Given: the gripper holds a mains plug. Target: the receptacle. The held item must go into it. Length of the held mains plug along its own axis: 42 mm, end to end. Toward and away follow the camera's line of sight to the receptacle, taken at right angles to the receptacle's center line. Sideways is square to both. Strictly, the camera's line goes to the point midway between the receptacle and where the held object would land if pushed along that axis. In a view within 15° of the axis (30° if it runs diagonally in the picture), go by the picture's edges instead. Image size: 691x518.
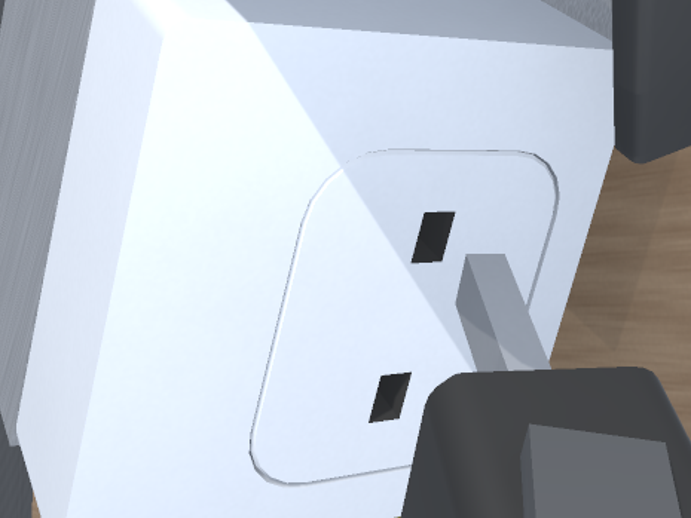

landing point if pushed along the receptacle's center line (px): (384, 272)

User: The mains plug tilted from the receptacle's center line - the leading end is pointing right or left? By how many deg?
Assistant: 17 degrees right

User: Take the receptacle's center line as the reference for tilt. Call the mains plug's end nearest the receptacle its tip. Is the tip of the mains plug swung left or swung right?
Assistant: It's swung right.
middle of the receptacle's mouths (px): (411, 318)

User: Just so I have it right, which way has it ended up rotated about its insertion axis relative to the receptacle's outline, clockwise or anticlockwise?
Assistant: Anticlockwise

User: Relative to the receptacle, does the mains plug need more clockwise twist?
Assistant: Yes.
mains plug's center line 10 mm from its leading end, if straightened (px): (511, 418)
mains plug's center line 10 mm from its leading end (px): (483, 434)
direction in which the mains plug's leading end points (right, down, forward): [-0.22, -0.44, 0.87]

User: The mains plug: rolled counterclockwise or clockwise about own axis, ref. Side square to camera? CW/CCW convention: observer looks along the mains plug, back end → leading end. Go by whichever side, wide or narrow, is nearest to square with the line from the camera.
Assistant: clockwise
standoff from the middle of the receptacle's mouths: 17.4 mm
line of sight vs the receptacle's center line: 46 degrees

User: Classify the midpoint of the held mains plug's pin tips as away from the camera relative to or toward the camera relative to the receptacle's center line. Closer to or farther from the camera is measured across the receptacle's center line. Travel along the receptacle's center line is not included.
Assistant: toward

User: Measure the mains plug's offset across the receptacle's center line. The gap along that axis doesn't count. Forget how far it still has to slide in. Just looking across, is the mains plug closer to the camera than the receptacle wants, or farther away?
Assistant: closer
